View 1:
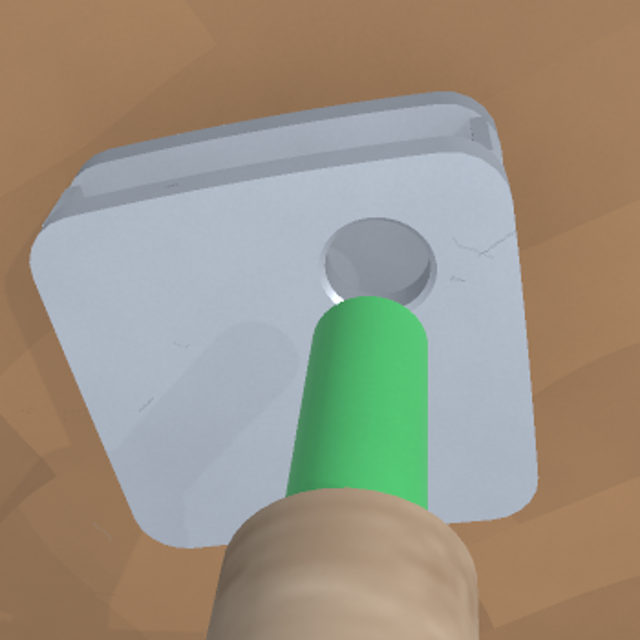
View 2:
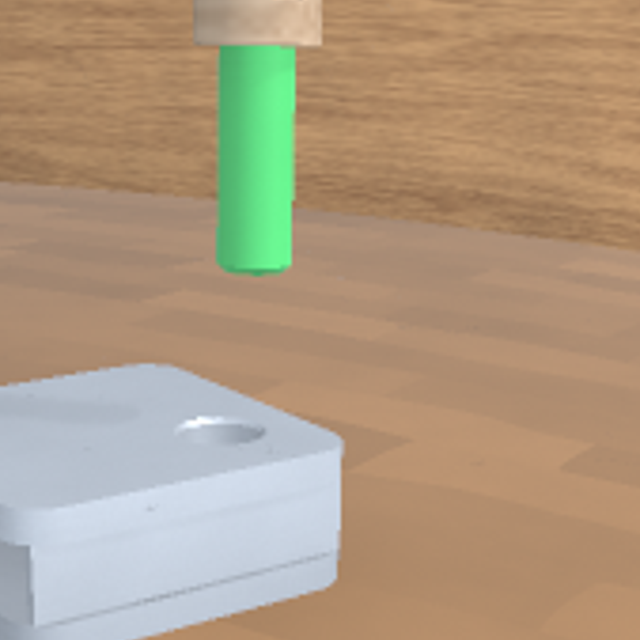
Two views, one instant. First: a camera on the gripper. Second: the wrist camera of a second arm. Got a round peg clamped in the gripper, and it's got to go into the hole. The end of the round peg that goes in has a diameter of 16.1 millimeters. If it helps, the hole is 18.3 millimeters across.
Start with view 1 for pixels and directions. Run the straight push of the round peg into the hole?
No. Shift the round peg 7.8 mm to the far side. Then guide it straight in.
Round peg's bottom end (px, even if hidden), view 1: [370, 340]
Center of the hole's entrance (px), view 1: [377, 269]
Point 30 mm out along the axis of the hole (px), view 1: [372, 365]
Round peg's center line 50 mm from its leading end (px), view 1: [348, 593]
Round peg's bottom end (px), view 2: [253, 270]
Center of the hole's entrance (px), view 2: [220, 430]
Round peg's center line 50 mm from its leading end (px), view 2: [257, 38]
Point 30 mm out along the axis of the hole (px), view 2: [220, 297]
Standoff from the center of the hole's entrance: 35.3 mm
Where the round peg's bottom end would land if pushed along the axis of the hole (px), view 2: [252, 426]
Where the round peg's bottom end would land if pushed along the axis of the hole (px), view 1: [376, 229]
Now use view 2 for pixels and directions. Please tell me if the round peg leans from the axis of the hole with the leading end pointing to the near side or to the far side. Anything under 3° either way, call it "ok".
ok
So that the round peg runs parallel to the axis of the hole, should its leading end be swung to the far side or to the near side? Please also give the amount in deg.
Far side, 1°
